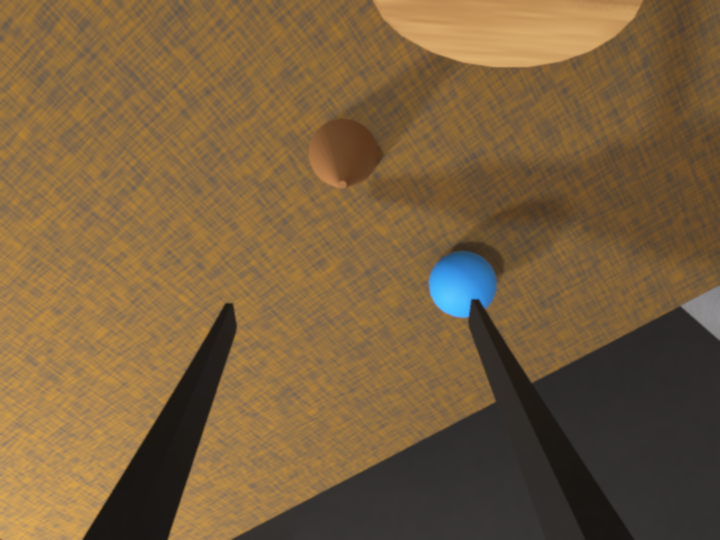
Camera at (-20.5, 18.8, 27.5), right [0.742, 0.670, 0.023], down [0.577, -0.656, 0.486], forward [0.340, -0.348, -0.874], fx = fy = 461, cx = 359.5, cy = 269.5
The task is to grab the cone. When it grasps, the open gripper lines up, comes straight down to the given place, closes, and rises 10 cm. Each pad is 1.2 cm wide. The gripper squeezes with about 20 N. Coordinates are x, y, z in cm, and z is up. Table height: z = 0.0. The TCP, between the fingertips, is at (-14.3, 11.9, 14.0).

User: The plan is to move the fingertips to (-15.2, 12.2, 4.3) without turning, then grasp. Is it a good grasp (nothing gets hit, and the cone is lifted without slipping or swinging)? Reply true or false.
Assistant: false

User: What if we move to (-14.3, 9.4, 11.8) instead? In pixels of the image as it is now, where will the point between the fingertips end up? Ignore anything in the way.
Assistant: (311, 321)

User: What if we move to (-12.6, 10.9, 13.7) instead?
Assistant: (367, 349)
